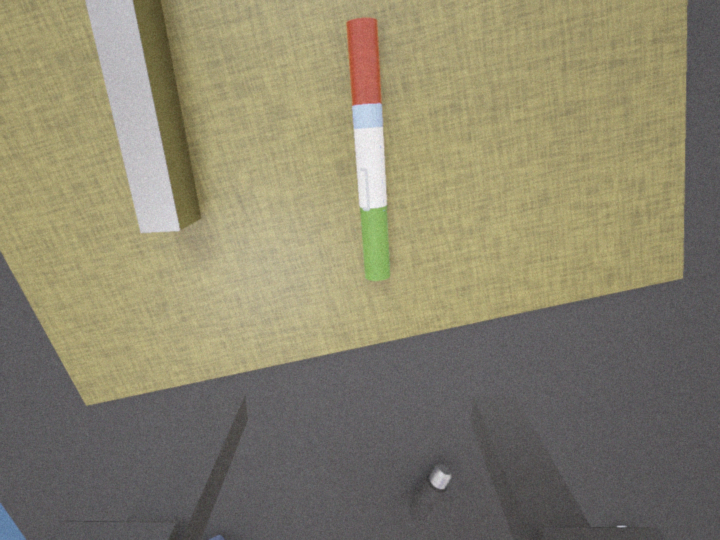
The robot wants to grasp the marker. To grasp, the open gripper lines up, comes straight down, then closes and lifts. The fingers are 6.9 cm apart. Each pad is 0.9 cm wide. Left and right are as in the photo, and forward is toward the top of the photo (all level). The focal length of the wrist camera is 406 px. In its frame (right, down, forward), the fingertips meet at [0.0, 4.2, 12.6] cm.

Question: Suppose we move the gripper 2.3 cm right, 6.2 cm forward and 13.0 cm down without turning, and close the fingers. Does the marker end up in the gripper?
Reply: No

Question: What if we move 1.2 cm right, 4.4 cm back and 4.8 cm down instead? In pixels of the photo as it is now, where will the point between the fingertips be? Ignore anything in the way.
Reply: [386, 419]

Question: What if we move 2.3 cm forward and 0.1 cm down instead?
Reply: [359, 338]
